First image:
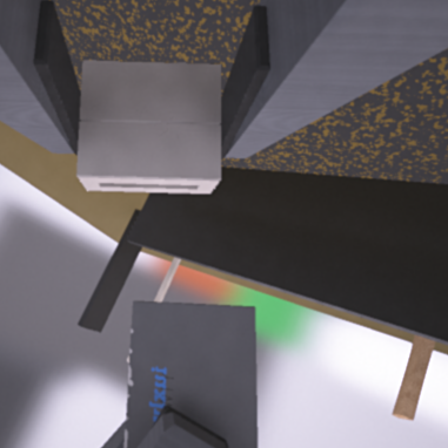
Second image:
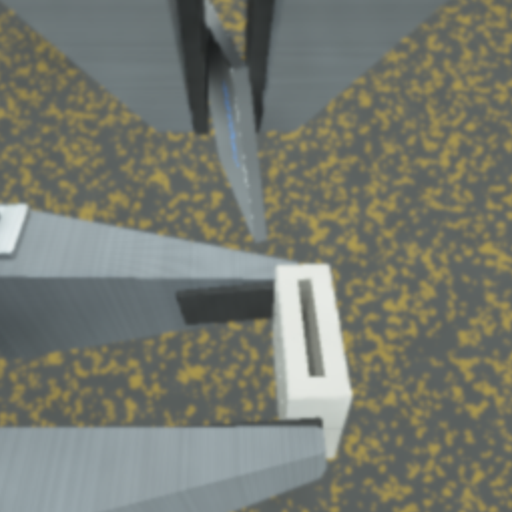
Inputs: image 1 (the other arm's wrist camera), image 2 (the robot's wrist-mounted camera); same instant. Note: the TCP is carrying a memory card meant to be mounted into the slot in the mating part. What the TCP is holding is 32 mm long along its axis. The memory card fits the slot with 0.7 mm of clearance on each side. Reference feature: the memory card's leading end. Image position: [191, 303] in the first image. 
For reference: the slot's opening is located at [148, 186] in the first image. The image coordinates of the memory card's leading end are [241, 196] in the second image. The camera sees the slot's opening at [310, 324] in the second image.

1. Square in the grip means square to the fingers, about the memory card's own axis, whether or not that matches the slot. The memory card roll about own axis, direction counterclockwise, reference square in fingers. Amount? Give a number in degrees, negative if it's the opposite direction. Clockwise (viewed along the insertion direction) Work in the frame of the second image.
15

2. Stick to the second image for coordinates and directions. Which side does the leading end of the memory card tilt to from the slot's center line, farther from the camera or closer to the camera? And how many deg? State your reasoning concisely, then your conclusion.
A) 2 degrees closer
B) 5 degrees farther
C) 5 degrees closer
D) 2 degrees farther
Leading end at [241, 196]
30 mm back along its center line: [218, 40]
If it were straight, that would be at [238, 36]
The difference has a component of 3.7 px closer to the camera
At about 3.42 px/mm, that's 3.7 / 3.42 = 1.1 mm
Its tail end leans asin(1.1 / 30) = 2° that way, so its leading end points farther from the camera
=> D

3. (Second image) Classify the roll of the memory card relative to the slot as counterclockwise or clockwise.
Counterclockwise

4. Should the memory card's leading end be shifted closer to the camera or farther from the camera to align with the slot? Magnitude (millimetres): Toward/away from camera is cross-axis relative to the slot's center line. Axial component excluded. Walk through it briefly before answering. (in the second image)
The second image: leading end at [241, 196], slot at [310, 324]
The first image: leading end at [191, 303], slot at [148, 186]
Let g be the gap along the axis, d the offset away from the second image's camera, and s the offset to the right in the second image
s ≈ -14.8 mm
In the second image it looks 21.2 mm out along the axis: 0.58 g + 0.81 d + 0.09 s = 21.2
In the first image it looks 22.9 mm out along the axis: 0.96 g + 0.03 d + 0.28 s = 22.9
Solving: g = 27.9 mm, d = 7.8 mm
=> Closer, 7.8 mm

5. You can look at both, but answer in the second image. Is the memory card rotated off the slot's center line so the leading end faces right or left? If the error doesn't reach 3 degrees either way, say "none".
Right
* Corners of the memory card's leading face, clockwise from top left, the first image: [132, 300], [255, 306], [254, 306], [135, 300]
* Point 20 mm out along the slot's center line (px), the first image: [146, 264]
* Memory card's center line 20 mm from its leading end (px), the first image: [189, 412]
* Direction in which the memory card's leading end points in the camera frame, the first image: [0.05, -0.98, 0.20]
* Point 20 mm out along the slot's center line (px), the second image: [319, 261]
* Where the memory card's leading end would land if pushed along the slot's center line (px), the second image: [243, 292]
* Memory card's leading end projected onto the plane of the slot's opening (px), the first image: [193, 168]

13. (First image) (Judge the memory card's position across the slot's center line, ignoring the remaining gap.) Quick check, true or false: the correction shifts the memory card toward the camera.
False

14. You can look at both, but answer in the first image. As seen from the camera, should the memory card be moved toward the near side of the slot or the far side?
far
